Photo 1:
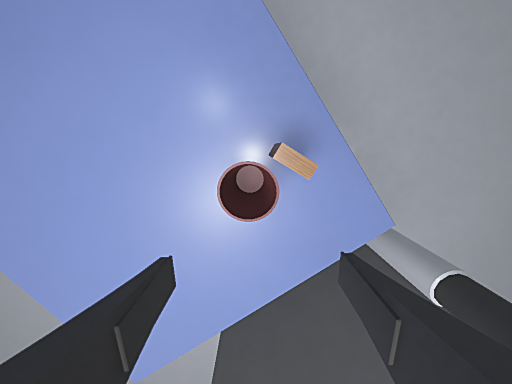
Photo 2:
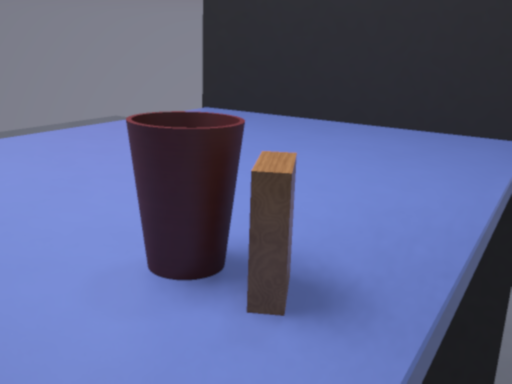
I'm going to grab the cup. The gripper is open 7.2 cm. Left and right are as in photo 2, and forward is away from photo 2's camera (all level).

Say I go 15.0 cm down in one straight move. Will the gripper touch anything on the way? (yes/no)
no
